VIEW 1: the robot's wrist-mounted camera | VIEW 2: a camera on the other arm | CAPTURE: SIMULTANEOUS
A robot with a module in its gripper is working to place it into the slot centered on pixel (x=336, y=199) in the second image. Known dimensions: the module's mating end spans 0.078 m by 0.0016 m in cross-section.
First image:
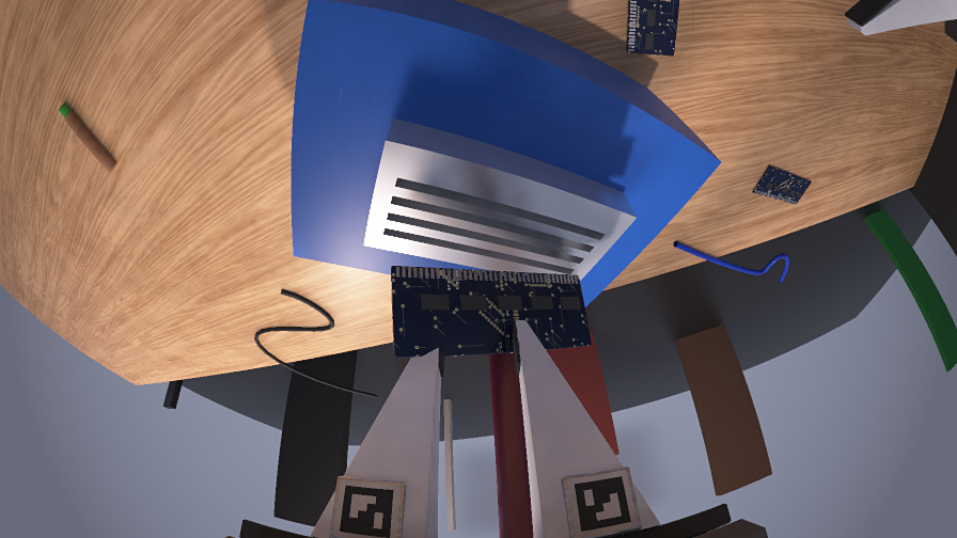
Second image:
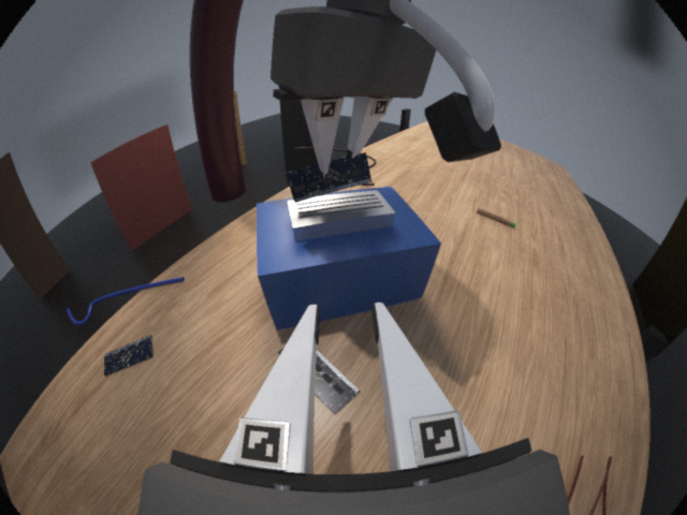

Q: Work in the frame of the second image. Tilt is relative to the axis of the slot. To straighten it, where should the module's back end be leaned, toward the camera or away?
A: It should be leaned toward the camera.

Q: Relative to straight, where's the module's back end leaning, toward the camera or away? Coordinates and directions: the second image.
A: It's leaning away from the camera.

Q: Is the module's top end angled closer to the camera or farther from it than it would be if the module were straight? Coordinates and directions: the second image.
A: It's angled farther from the camera.

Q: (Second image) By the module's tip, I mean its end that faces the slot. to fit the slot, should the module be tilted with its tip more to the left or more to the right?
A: left

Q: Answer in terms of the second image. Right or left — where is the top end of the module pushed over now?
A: It is pushed over to the left.

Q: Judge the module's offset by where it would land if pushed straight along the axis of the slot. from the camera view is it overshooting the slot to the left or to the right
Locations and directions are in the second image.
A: to the left

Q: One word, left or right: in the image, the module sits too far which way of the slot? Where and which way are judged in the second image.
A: left

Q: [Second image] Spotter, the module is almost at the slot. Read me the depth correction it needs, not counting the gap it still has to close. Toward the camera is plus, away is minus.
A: -1 mm

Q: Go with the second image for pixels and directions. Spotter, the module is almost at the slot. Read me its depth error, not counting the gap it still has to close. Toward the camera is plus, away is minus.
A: +1 mm

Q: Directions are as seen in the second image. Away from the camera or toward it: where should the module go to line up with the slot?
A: Away from it
